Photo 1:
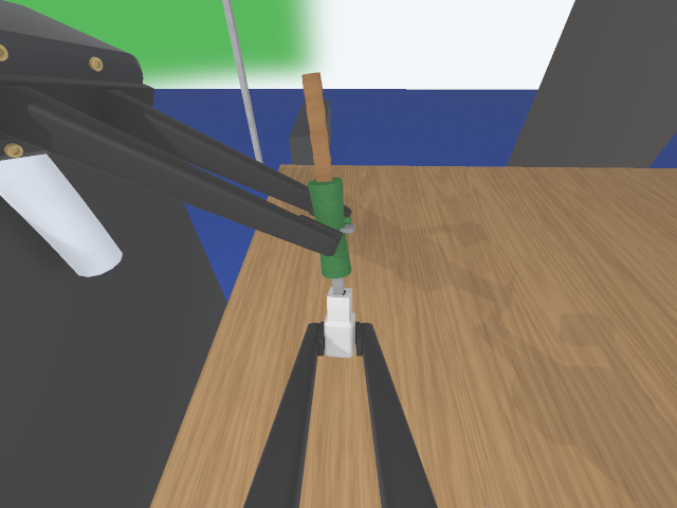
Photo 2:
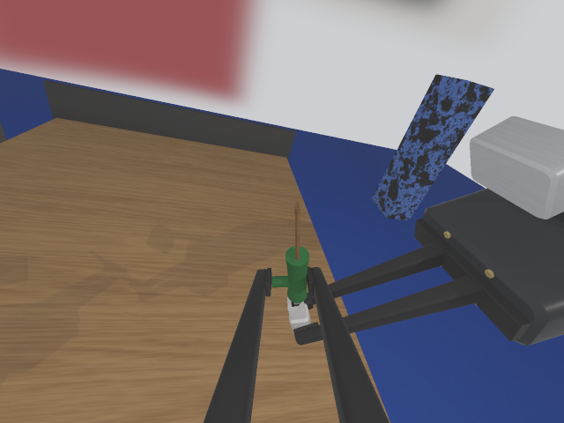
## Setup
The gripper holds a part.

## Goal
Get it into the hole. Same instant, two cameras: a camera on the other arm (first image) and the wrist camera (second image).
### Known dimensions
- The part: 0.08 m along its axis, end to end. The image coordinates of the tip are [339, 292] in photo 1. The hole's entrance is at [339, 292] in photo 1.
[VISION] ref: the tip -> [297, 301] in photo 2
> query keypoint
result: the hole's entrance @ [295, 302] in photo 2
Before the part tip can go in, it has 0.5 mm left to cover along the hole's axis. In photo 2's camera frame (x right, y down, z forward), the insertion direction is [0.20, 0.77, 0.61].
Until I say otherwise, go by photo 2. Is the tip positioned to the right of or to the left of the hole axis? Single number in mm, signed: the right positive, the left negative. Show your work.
Tip at [297, 301], hole at [295, 302]
Gap along the axis ≈ 0.5 mm
Pushed straight in, it lands at [297, 302]
Its miss has a component of 2.2 px to the right
Scale that way ≈ 1.6 px/mm
Offset = 2.2 / 1.6 = 1.4 mm
Answer: +1.4

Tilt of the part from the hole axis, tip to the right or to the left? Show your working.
Tip at [297, 301]
50 mm back along its center line: [297, 251]
If it were straight, that would be at [281, 247]
The difference has a component of 13.9 px to the right
At about 2.03 px/mm, that's 13.9 / 2.03 = 6.8 mm
Its tail end leans asin(6.8 / 50) = 8° that way, so its tip points to the left
Answer: Left

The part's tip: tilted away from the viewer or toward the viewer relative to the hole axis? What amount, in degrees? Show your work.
If it were straight, the part would be seen about 32° from end-on
It's seen about 27° from end-on
Its tail end leans 32 - 27 = 5° toward the viewer, so its tip points away from the viewer
Answer: 5° away
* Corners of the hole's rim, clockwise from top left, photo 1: [335, 289], [345, 290], [344, 295], [333, 294]
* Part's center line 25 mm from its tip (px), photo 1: [332, 238]
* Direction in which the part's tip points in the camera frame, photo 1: [0.11, 0.89, 0.44]
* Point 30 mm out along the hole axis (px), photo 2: [286, 273]
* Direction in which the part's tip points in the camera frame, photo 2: [0.04, 0.73, 0.68]
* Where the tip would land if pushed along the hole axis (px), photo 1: [339, 293]
